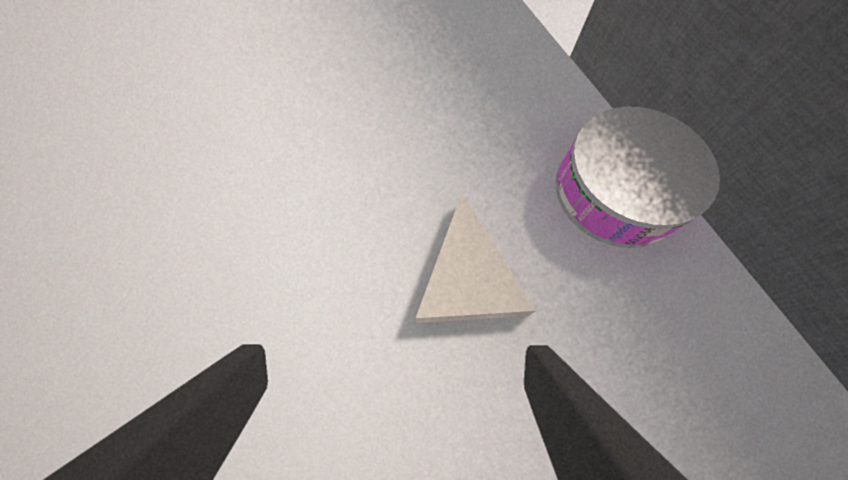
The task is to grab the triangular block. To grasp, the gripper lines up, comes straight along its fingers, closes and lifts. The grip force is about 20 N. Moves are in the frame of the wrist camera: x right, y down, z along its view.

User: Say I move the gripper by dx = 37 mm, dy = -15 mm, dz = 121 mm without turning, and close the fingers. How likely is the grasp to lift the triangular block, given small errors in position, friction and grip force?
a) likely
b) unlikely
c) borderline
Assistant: c

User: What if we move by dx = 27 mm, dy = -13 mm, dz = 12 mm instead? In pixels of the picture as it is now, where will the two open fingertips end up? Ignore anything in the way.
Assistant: (375, 306) and (604, 306)

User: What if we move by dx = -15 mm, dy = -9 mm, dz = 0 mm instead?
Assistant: (209, 329) and (467, 330)

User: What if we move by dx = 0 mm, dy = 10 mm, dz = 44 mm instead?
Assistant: (318, 351) and (493, 352)

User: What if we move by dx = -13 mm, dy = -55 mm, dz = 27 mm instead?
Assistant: (263, 173) and (463, 173)

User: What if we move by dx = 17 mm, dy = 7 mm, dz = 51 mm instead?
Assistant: (364, 338) and (530, 338)

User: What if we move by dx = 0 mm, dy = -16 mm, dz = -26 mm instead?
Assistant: (206, 329) and (563, 331)

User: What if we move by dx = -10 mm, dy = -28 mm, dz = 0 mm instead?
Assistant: (227, 257) and (485, 257)

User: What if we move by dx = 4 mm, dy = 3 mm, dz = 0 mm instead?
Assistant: (283, 377) and (540, 378)
